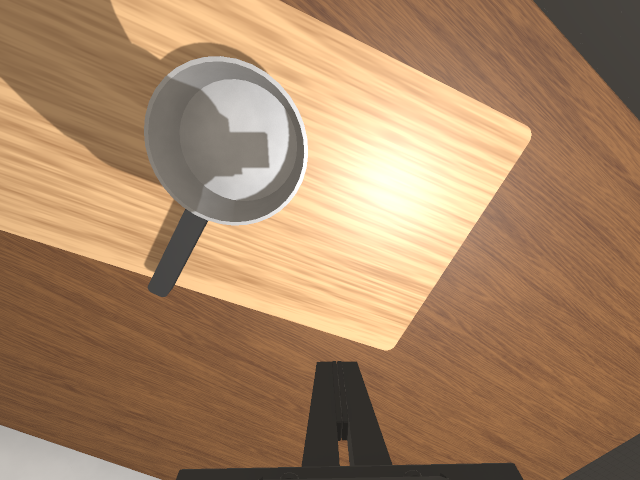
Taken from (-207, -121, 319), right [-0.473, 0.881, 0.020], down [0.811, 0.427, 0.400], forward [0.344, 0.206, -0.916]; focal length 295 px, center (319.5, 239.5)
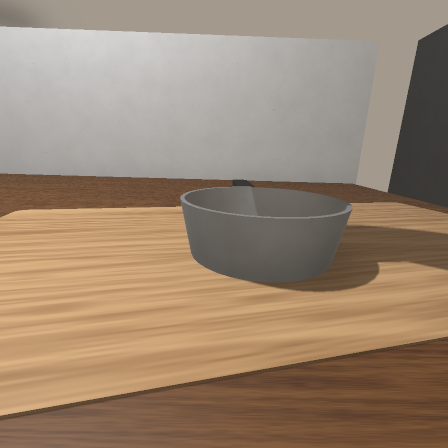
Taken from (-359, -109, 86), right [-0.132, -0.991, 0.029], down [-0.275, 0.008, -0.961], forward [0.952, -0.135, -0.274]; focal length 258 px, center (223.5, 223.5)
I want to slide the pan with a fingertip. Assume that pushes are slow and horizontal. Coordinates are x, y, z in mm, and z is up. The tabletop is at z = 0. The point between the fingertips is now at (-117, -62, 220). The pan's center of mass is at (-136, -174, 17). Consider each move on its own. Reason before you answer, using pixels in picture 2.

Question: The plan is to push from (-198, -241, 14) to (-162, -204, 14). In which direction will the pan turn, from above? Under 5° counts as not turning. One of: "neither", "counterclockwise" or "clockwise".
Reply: Center of mass: (258, 229)
Path: (368, 257) to (300, 241)
Looking along the push, its line passes 2 mm right of the center of mass.
That leaves almost no lever to turn it.
Answer: neither

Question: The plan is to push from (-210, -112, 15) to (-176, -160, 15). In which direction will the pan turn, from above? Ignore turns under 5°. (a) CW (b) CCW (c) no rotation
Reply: Center of mass: (258, 229)
Path: (194, 268) to (255, 247)
Looking along the push, its line passes 25 mm right of the center of mass.
Pushing on the right turns it counterclockwise.
Answer: b

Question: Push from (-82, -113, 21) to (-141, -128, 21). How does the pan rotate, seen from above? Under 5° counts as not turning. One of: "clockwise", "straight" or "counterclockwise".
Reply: Center of mass: (258, 229)
Path: (192, 212) to (210, 227)
Looking along the push, its line passes 45 mm right of the center of mass.
Pushing on the right turns it counterclockwise.
Answer: counterclockwise
